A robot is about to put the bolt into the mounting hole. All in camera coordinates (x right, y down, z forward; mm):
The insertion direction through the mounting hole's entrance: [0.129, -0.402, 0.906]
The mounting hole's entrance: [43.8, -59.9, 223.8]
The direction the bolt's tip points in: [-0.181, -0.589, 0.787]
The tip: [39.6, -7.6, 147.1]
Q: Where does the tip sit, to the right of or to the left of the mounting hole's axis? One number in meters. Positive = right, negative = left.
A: 0.0077
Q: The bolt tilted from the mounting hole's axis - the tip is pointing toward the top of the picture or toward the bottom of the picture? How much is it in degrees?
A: 13° up
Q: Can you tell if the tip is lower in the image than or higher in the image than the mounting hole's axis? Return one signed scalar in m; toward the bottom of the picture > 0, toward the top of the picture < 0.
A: 0.0167
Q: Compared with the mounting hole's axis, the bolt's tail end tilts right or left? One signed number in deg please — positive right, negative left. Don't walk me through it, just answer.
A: 18
